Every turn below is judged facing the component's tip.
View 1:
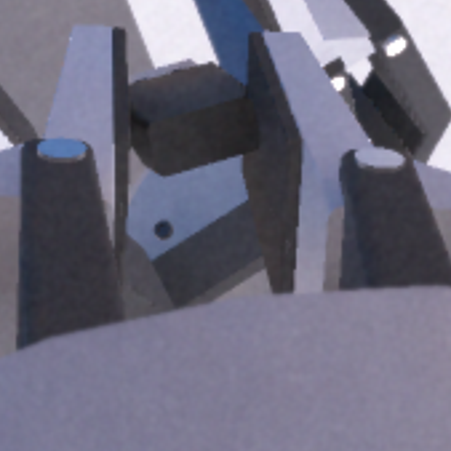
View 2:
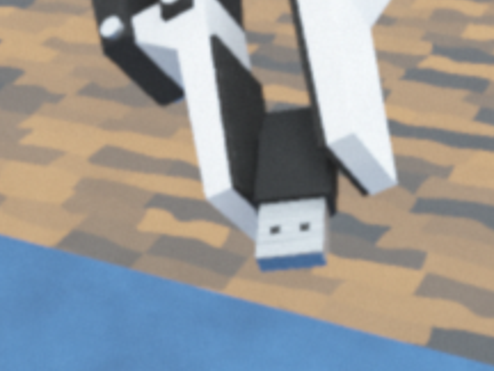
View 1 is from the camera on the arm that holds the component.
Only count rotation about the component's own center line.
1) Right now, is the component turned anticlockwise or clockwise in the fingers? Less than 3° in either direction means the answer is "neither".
Clockwise

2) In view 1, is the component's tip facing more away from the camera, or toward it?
Away

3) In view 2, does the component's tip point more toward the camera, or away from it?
Toward
